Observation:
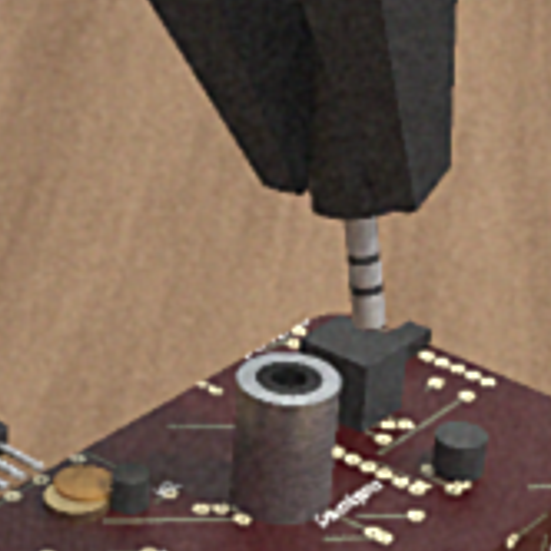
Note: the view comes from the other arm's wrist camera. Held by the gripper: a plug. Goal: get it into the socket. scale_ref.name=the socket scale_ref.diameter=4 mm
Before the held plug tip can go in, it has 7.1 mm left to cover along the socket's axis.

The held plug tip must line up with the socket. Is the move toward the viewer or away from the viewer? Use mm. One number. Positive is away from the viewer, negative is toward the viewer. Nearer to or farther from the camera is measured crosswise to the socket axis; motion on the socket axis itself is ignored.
0.1
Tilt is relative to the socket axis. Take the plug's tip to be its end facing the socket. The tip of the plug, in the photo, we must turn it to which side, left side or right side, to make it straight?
left
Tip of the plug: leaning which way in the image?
Right
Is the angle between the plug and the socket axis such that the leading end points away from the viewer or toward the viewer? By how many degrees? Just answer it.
6° toward
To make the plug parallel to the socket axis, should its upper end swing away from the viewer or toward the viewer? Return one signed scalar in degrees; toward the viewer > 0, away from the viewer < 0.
6
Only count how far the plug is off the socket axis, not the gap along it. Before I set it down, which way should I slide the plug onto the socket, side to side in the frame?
Left
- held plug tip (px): (369, 327)
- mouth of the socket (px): (289, 378)
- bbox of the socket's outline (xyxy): [270, 369, 307, 387]
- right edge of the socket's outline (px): (307, 380)
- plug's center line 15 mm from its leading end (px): (358, 194)
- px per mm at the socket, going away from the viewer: 4.7
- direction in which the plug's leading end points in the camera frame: [0.07, 0.93, 0.36]
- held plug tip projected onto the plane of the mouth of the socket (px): (364, 385)
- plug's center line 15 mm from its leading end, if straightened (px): (382, 200)
